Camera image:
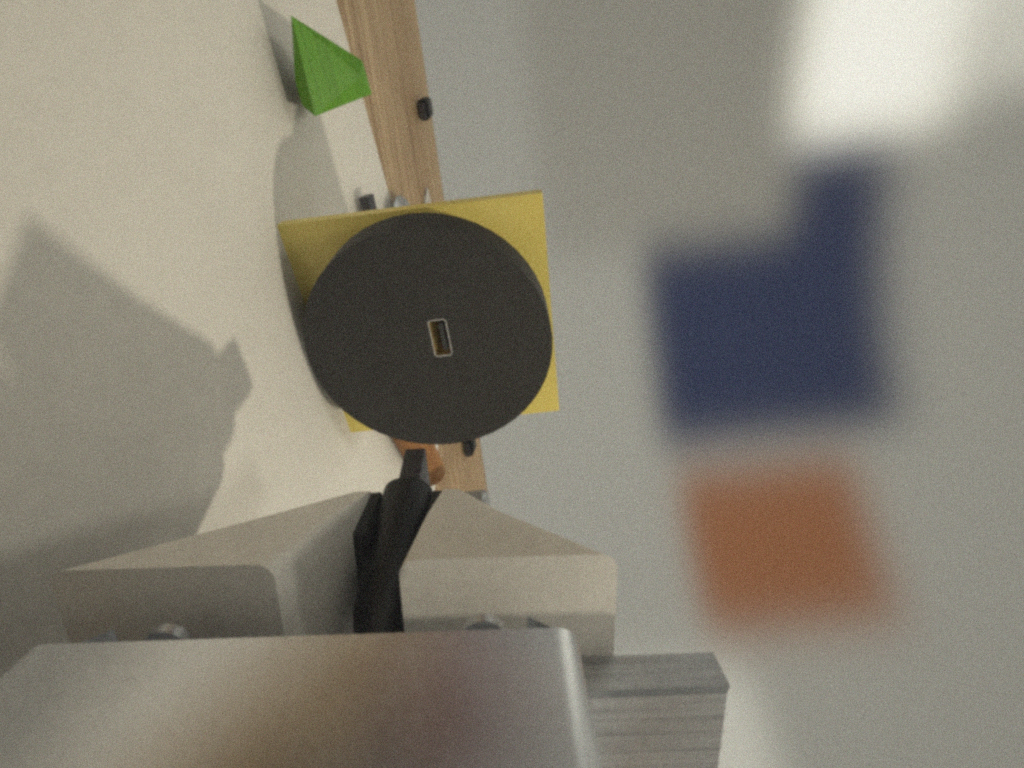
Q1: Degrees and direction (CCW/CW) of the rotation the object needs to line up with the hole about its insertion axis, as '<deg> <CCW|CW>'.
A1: 5.7 CCW
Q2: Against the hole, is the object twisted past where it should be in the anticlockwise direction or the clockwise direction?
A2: clockwise
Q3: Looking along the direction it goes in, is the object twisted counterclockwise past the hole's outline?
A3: No.
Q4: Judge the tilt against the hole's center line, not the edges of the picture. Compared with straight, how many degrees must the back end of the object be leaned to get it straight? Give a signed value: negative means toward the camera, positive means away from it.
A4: +2.1°
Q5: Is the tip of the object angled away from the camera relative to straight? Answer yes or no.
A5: yes
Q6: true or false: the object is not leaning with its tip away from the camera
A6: false
